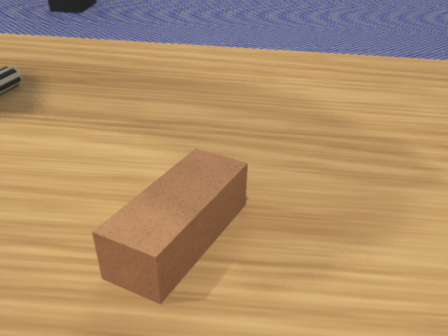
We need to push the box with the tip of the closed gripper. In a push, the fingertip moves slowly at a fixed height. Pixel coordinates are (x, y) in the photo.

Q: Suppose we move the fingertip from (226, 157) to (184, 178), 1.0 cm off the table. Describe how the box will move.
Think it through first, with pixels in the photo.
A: In the photo, it goes mostly left.
The center of mass is at (180, 216).
The push's line passes above the center of mass.
Pushing left, above the center of mass, turns it counterclockwise.
Answer: It slides, and turns counterclockwise by about 20° (seen from above).
